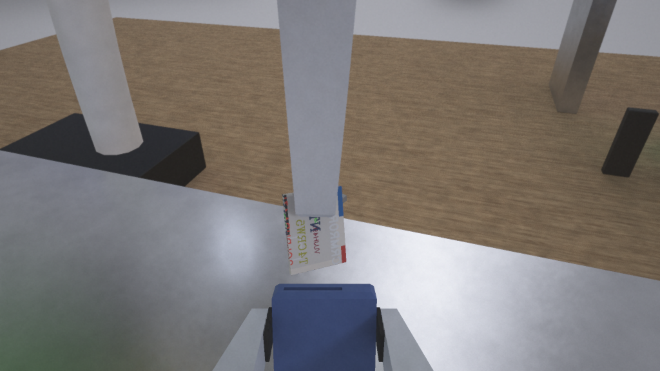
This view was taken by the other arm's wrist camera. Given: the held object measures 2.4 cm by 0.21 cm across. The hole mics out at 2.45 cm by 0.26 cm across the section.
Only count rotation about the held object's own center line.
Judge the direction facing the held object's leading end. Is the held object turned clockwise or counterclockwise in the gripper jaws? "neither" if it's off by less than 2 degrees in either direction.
Clockwise
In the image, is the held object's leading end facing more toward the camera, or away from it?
Away
